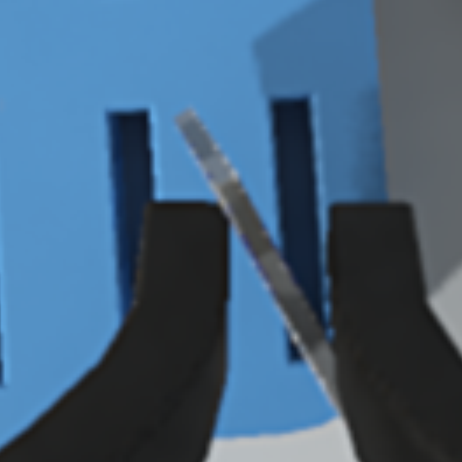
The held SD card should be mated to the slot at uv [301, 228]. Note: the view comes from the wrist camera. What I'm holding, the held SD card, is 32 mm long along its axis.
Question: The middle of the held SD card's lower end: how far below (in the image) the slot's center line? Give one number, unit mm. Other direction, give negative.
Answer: -1.0
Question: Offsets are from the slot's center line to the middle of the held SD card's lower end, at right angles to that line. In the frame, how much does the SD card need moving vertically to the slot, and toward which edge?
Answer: 1.0 mm, toward the bottom edge
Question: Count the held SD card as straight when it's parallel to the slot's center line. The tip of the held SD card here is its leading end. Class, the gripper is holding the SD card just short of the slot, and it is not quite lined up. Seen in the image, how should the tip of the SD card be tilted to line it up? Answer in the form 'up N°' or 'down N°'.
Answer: down 11.6°
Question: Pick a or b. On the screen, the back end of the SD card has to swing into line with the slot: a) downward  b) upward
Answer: b
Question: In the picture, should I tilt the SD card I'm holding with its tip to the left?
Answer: No
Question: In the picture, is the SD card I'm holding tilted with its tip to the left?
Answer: Yes
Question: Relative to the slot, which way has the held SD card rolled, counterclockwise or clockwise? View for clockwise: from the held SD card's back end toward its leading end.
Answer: counterclockwise
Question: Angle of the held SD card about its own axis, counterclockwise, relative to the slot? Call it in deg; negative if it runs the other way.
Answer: +24.7
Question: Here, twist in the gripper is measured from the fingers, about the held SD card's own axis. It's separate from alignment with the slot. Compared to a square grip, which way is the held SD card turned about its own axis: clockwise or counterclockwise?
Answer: counterclockwise
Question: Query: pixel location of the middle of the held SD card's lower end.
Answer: x=240, y=219
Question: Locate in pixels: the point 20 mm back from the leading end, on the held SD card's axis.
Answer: x=272, y=271
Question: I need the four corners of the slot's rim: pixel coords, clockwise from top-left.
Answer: x=271, y=99, x=312, y=96, x=331, y=358, x=290, y=361
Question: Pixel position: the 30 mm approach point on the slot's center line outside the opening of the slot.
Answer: x=309, y=238
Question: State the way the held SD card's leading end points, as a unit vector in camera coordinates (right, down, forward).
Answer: [-0.16, -0.11, 0.98]
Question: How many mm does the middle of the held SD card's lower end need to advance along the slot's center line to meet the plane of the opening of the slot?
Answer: Hard to tell from nearly end-on: roughly 0 to 20 mm. A look from the side would help.
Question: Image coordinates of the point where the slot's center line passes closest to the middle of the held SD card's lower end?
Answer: x=302, y=229
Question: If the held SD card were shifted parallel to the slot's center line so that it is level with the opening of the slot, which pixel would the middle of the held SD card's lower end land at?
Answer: x=241, y=217
